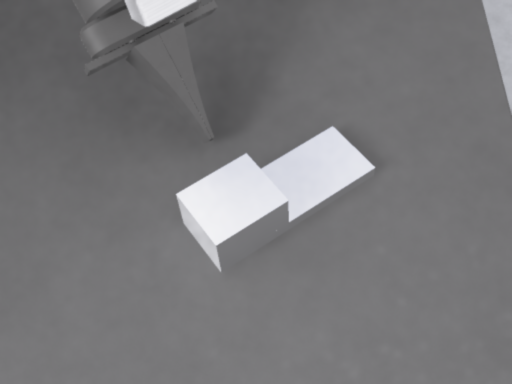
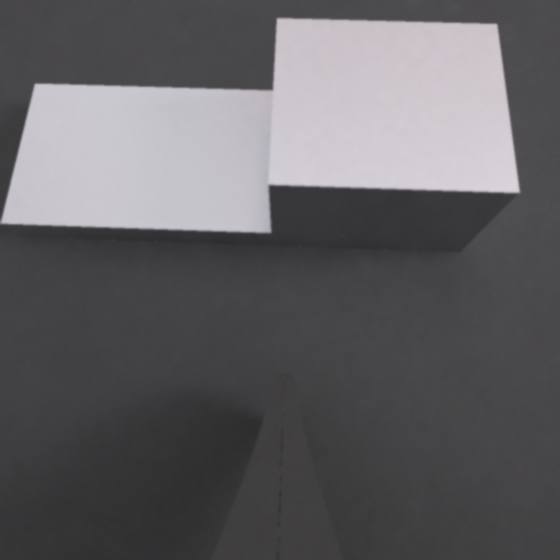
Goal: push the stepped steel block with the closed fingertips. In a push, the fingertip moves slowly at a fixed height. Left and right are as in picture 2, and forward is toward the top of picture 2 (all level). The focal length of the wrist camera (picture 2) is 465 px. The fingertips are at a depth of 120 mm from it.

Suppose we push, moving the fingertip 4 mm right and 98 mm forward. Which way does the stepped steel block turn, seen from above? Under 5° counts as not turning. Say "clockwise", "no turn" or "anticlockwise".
clockwise

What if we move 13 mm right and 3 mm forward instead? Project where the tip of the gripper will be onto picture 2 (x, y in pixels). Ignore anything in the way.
(333, 385)
